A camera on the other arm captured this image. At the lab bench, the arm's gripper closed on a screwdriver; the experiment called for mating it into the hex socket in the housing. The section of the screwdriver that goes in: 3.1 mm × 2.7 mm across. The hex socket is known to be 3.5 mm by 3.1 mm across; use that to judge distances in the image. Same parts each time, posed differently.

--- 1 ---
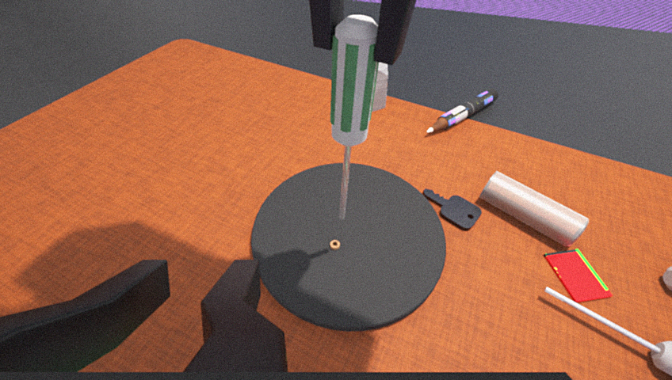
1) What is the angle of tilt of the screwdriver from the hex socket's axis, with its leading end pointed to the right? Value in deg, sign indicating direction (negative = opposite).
-0.6
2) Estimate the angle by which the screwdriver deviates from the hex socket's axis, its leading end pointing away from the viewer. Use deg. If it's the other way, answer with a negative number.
-1.9
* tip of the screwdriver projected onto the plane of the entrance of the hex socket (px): (339, 242)
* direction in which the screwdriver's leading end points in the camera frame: [-0.04, 0.68, 0.73]

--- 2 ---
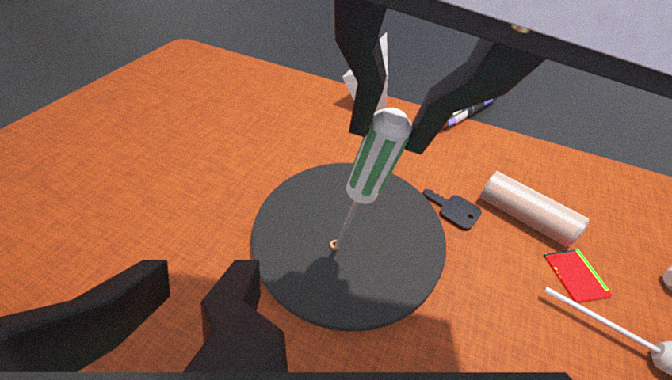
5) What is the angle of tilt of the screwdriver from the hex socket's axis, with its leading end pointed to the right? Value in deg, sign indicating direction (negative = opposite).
-10.0
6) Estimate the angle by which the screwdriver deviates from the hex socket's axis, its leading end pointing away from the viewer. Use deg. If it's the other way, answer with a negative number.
4.2
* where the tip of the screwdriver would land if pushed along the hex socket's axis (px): (337, 245)
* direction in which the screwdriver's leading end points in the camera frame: [-0.20, 0.59, 0.79]

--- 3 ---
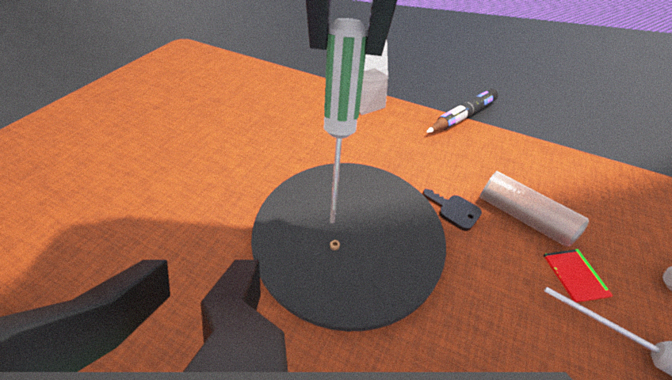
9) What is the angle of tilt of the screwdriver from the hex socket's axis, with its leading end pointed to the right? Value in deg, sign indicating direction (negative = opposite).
-1.8
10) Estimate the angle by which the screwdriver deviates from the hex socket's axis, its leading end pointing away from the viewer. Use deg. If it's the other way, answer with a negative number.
-14.2
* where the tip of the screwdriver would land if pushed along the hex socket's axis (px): (331, 241)
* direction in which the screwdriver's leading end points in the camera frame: [-0.07, 0.82, 0.56]

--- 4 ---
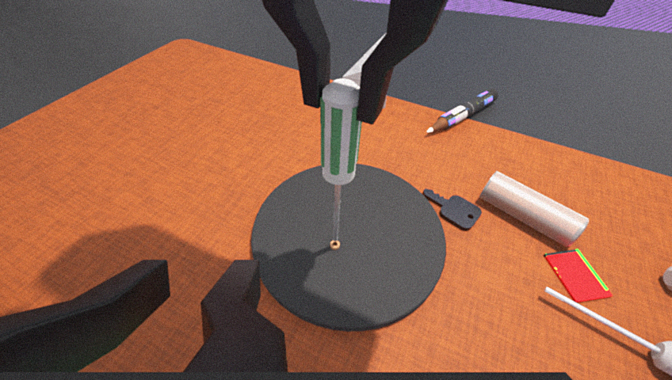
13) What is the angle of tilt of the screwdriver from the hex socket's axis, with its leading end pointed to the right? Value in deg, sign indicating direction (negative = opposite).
0.0
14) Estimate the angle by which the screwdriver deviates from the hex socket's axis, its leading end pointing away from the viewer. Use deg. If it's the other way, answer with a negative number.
0.0
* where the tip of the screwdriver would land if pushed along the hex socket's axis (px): (335, 243)
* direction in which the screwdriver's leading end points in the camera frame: [-0.03, 0.66, 0.75]

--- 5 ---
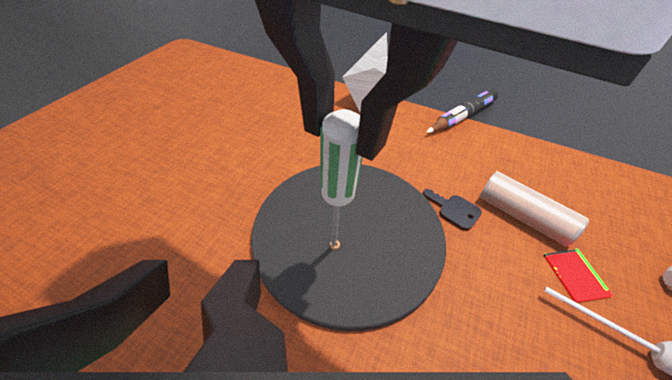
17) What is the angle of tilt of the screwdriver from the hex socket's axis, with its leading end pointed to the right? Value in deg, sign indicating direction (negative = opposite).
-1.0
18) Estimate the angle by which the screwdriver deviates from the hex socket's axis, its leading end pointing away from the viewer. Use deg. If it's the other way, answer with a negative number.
7.7
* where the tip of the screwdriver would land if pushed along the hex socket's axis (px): (333, 245)
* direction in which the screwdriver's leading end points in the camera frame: [-0.04, 0.55, 0.83]

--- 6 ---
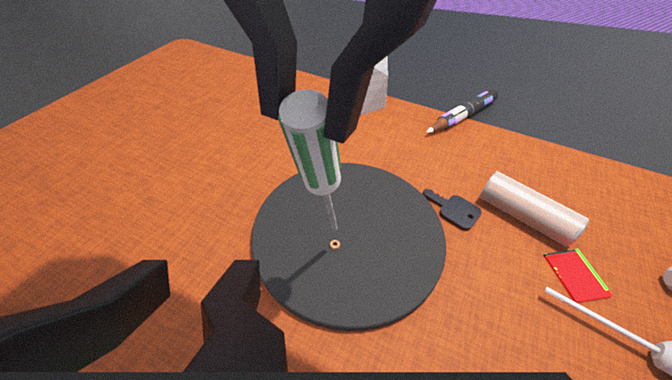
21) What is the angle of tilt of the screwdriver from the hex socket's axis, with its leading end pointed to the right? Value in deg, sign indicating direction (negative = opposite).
6.2
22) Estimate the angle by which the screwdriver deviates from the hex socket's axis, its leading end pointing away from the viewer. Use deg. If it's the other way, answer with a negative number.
14.1
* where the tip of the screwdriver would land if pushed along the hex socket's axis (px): (334, 245)
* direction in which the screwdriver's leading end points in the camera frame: [0.09, 0.46, 0.88]

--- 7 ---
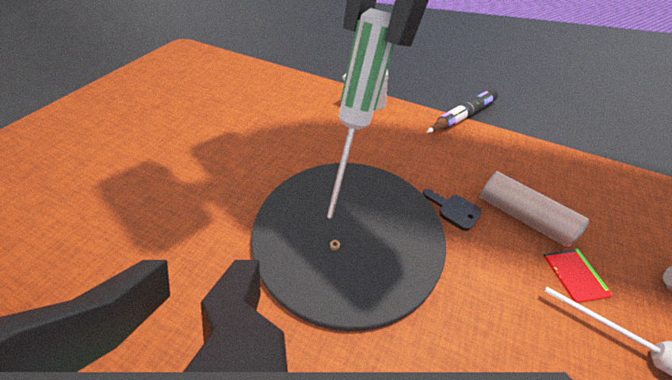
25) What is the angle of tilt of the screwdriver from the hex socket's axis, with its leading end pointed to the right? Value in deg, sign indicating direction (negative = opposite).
-10.1
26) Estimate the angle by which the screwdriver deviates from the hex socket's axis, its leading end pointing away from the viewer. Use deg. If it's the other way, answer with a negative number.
-18.0
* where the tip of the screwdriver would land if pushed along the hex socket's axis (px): (329, 241)
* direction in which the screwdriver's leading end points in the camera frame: [-0.21, 0.84, 0.50]
